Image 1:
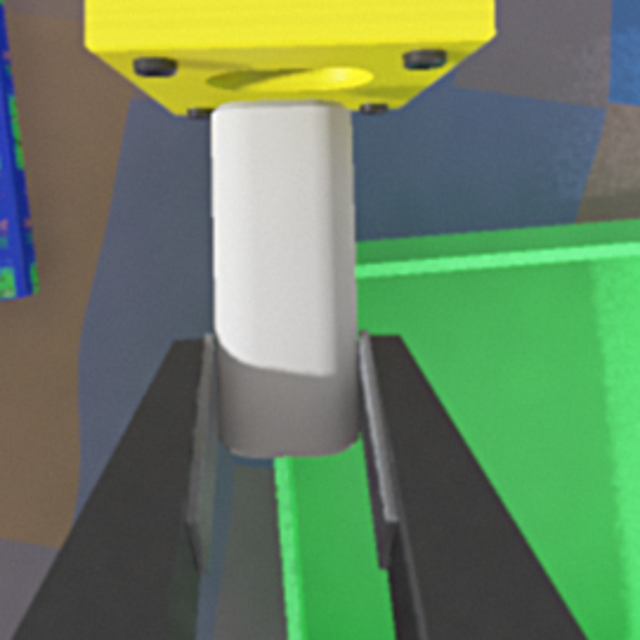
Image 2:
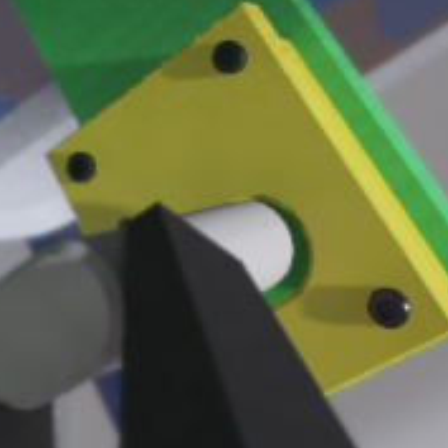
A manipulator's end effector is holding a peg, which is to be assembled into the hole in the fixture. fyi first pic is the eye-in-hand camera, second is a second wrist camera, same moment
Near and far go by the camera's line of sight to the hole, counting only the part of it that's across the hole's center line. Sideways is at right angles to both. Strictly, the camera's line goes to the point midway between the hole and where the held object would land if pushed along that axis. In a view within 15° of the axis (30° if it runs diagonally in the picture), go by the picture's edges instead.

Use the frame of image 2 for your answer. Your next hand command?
Shift the peg 1.1 mm toward the bottom of the picture and 0.8 mm further from the camera. Then push it straight in.
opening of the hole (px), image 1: [288, 80]
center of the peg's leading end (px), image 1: [281, 106]
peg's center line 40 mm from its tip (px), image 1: [289, 422]
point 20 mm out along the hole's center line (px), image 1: [293, 238]
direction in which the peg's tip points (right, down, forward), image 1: [-0.02, -1.00, 0.04]
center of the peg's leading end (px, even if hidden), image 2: [231, 256]
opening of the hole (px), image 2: [238, 263]
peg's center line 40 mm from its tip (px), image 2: [51, 322]
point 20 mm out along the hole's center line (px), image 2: [167, 289]
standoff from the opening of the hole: 3.1 mm
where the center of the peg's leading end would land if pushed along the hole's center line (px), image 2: [240, 253]
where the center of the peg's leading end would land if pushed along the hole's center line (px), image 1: [280, 82]
